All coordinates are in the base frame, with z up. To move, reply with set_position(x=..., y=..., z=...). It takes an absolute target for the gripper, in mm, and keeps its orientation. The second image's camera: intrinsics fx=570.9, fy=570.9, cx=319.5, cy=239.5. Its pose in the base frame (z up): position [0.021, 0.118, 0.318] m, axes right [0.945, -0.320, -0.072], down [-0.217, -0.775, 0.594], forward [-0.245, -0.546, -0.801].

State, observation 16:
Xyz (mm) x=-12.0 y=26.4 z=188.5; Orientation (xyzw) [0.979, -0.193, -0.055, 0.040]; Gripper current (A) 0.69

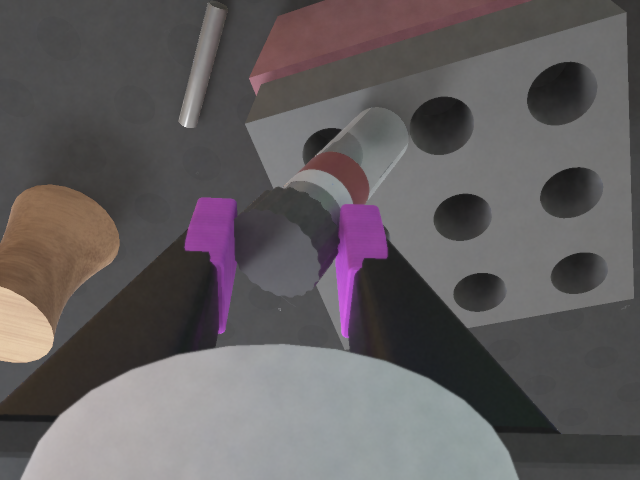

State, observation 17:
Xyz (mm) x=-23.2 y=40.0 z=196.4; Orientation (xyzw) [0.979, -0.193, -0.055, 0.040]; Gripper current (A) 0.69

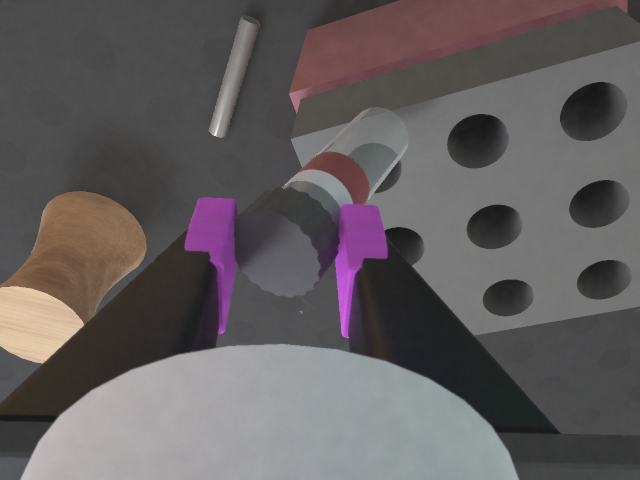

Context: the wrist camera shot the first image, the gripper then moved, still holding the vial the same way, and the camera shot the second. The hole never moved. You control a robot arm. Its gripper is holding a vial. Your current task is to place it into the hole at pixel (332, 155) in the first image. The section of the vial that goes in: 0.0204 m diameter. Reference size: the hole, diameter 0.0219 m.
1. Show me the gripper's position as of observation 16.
x=-12.0 y=26.4 z=188.5
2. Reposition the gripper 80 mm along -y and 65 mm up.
set_position(x=-23.2, y=-40.0, z=261.4)
